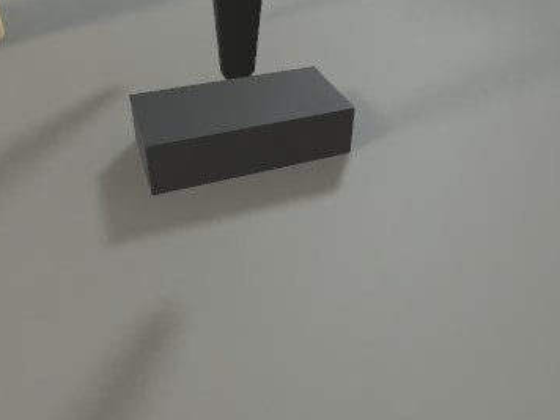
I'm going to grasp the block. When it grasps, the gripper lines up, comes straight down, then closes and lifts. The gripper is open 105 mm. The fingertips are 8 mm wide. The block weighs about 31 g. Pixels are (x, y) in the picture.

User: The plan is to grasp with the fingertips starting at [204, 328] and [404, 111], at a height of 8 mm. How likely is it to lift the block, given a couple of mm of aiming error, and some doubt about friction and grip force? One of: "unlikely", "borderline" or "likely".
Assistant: unlikely
